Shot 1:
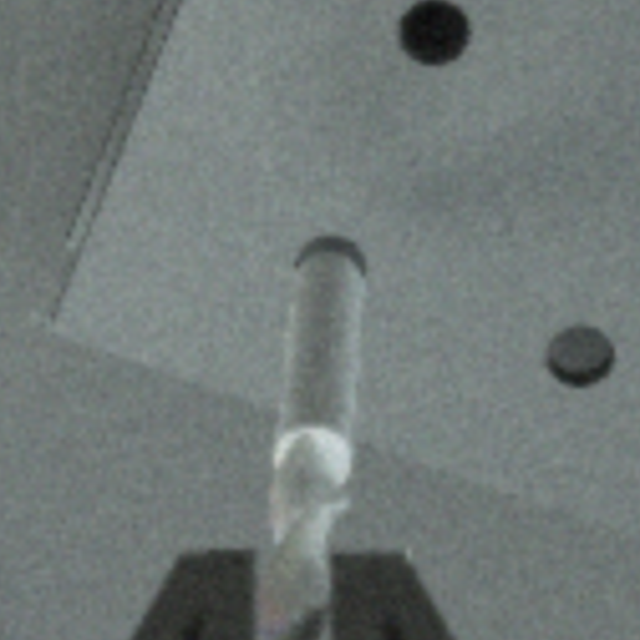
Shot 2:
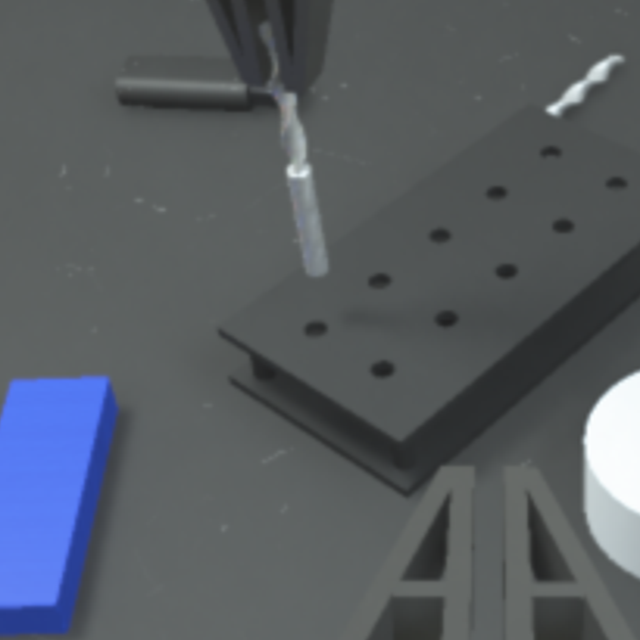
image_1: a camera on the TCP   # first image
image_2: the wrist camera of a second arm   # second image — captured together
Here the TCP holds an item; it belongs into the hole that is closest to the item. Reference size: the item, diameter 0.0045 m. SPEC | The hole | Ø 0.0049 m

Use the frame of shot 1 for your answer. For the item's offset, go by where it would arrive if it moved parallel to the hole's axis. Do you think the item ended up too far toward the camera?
Yes
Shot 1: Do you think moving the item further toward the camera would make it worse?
Yes
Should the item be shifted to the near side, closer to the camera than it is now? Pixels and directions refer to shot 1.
No
